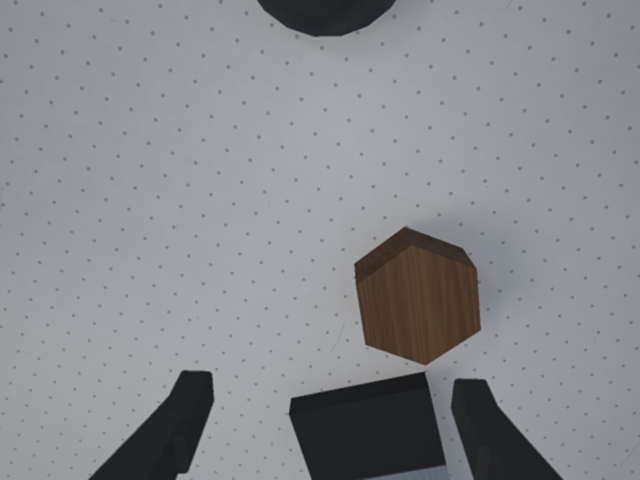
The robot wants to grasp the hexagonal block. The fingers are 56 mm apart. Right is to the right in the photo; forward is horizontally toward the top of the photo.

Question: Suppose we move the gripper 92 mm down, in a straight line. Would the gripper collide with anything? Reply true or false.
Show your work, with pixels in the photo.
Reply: Path of the gripper's tip: (331, 390) to (334, 249)
Height above the table: 101 mm to 9 mm
After 79 mm, a finger hits the hexagonal block at (423, 274).
Answer: true
